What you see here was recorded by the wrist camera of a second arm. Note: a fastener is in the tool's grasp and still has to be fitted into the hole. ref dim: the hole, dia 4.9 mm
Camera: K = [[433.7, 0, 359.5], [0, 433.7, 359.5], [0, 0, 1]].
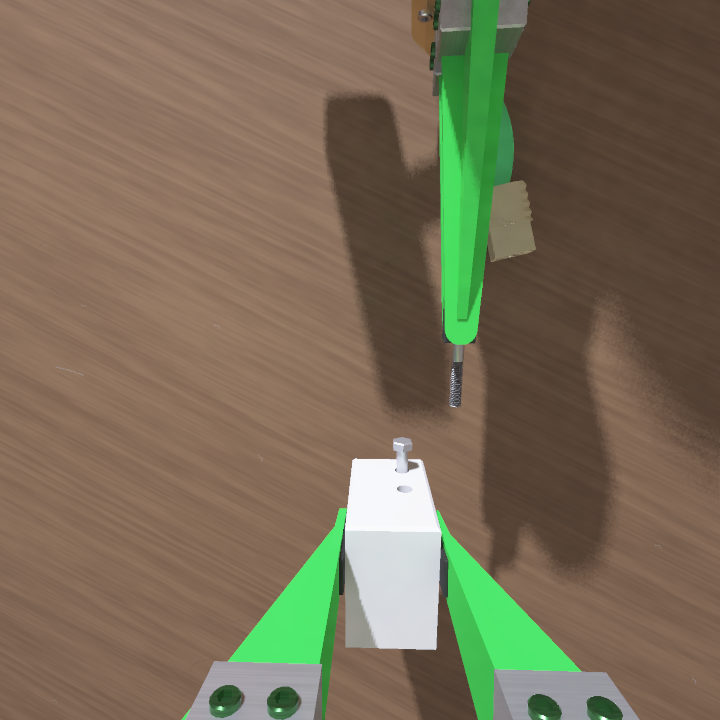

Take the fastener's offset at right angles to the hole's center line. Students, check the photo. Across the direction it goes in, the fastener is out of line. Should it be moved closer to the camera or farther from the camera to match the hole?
Closer
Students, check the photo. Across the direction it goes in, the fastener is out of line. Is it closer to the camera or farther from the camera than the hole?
Farther
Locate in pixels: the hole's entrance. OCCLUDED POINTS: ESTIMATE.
(404, 489)
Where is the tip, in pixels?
(455, 405)
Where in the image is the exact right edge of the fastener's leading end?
(461, 405)
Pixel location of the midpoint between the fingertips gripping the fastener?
(458, 341)
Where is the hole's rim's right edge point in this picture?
(412, 489)
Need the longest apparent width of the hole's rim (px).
16
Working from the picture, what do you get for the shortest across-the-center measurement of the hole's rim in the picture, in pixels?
8
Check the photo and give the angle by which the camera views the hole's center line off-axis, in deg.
62
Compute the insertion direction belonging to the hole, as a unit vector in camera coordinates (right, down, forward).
[0.00, 0.98, 0.20]
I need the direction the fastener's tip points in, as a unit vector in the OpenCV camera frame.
[0.00, 0.97, 0.25]
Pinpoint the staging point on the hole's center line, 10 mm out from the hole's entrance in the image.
(405, 459)
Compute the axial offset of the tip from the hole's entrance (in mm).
22
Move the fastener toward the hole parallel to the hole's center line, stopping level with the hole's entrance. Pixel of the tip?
(452, 466)
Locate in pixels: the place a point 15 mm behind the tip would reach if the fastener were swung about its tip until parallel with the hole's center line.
(457, 362)
